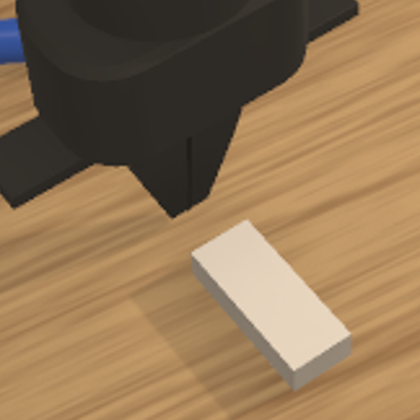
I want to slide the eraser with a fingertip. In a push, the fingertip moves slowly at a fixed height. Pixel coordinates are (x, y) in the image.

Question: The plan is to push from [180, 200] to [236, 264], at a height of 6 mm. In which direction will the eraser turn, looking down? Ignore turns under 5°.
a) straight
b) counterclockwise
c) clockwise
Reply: a
